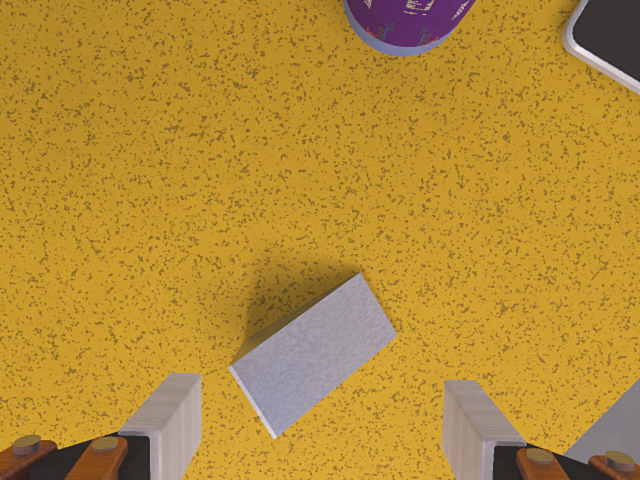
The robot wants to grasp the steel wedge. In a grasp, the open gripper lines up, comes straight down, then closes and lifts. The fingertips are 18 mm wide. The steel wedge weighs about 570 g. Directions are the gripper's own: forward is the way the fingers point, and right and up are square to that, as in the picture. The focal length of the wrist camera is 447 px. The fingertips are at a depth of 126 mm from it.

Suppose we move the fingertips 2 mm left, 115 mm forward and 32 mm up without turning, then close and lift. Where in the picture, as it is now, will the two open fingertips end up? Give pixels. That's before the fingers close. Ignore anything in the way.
[258, 250] and [386, 253]

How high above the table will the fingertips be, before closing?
11 mm

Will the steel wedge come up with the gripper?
No

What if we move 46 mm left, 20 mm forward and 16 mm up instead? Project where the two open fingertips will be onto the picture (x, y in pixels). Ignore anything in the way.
[77, 329] and [285, 335]

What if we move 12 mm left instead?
[159, 407] and [398, 413]

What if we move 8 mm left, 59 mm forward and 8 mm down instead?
[221, 360] and [384, 364]

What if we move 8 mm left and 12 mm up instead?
[172, 365] and [415, 371]
